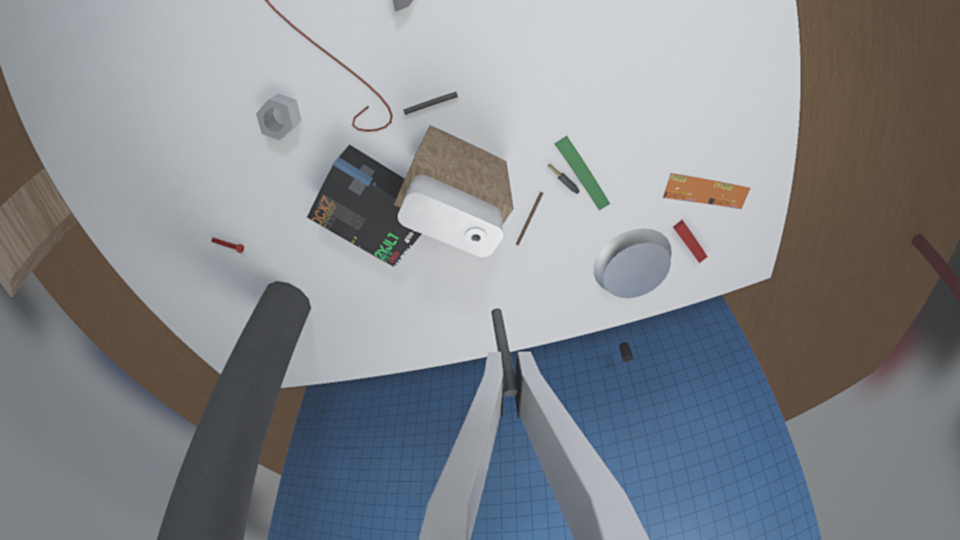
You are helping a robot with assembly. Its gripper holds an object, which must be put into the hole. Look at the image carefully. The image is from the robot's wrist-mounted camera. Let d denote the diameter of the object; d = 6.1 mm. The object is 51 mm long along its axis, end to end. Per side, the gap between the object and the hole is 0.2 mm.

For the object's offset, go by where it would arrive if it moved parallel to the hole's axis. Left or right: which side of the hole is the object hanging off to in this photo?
right
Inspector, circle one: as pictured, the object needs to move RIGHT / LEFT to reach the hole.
Left
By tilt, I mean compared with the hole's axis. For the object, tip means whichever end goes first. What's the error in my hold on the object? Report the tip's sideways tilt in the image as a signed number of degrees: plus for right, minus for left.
-6°
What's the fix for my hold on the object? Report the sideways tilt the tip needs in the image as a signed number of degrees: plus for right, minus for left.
6°
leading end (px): (496, 311)
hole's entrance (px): (475, 238)
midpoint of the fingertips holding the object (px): (508, 371)
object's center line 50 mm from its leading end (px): (510, 390)
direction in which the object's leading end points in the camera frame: [-0.10, -0.65, 0.75]
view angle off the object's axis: 48 deg
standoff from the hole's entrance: 68.8 mm
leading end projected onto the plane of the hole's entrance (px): (493, 237)
